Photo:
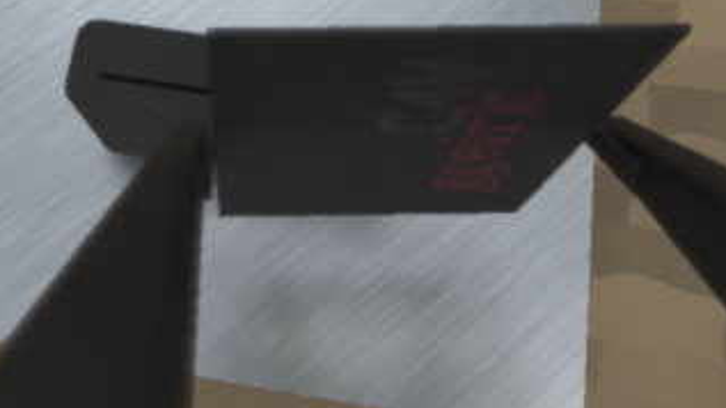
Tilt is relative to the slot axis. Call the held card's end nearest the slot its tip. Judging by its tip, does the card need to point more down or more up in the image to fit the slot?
up
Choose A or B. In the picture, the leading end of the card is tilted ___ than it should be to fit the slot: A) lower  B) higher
A
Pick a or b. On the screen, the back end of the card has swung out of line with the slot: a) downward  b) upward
b
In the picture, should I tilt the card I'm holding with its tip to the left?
No
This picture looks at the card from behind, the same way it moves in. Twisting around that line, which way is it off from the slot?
Counterclockwise.
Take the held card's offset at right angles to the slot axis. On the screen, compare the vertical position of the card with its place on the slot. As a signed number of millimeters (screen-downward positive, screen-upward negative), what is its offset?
+23 mm
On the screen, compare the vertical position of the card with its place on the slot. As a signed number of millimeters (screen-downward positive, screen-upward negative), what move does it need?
-23 mm
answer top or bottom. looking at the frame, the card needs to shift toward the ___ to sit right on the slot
top
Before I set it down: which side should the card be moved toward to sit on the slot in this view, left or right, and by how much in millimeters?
Left, 24 millimeters
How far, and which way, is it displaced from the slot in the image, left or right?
24 mm right
